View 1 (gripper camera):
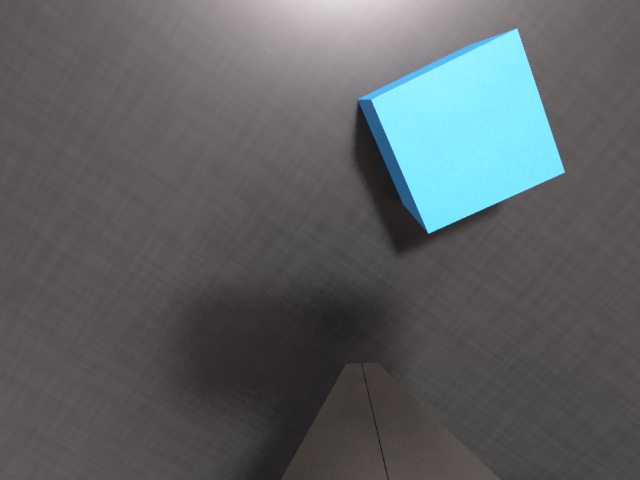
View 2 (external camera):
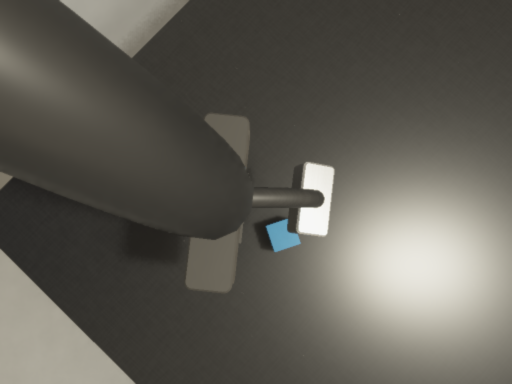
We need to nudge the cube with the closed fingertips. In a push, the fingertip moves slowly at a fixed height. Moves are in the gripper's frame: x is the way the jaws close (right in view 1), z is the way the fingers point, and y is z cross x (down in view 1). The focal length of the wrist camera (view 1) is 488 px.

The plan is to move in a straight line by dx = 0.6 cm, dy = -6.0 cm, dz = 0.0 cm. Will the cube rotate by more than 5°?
Yes.

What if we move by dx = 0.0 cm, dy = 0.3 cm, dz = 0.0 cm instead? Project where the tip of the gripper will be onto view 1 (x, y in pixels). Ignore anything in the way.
[361, 385]

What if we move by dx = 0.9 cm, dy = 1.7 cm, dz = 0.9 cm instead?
[391, 410]
